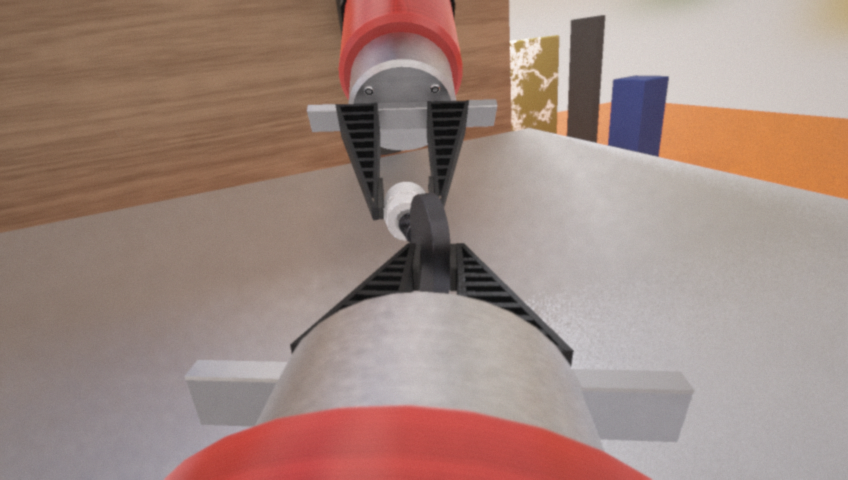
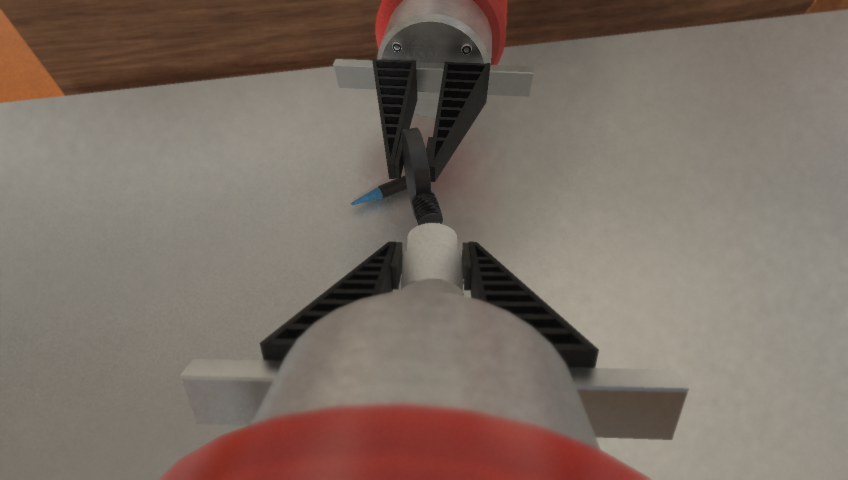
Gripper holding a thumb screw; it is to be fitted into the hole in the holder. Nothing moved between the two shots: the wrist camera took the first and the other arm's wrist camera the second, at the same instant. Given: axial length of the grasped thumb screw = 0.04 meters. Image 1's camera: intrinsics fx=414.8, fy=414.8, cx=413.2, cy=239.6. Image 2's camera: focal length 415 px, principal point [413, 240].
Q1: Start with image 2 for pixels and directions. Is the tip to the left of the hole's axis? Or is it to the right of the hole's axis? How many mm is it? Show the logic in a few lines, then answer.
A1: Tip at [430, 222], hole at [432, 237]
Gap along the axis ≈ 5.7 mm
Pushed straight in, it lands at [430, 234]
Its miss has a component of 1.5 px to the left
Scale that way ≈ 2.72 px/mm
Offset = 1.5 / 2.72 = 0.6 mm
Answer: 0.6 mm left
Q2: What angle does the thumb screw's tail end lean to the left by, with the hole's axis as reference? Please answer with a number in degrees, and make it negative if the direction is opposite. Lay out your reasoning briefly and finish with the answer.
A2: Tip at [430, 222]
30 mm back along its center line: [414, 168]
If it were straight, that would be at [431, 166]
The difference has a component of 17.2 px to the left
At about 2.4 px/mm, that's 17.2 / 2.4 = 7.2 mm
Its tail end leans asin(7.2 / 30) = 14° that way, so its tip points to the right
Answer: 14
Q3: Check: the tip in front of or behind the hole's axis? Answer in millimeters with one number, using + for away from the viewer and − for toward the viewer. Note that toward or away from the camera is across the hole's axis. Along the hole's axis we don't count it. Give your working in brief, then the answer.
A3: Image 2: tip at [430, 222], hole at [432, 237]
Image 1: tip at [409, 222], hole at [407, 221]
Let g be the gap along the axis, d the offset away from image 2's camera, and s the offset to the right in image 2
s ≈ -0.6 mm
In image 2 it looks 5.6 mm out along the axis: 0.81 g - 0.59 d = 5.6
In image 1 it looks 0.6 mm out along the axis: 0.37 g + 0.93 d - 0.02 s = 0.6
Solving: g = 5.7 mm, d = -1.6 mm
Answer: -1.6
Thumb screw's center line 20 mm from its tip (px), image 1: [424, 242]
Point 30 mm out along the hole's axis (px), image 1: [410, 252]
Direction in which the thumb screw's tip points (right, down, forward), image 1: [-0.28, -0.40, 0.87]
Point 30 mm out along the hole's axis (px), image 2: [432, 178]
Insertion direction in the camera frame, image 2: [-0.03, 0.81, -0.58]
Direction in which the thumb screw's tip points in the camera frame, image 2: [0.21, 0.78, -0.58]
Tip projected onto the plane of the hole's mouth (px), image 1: [408, 217]
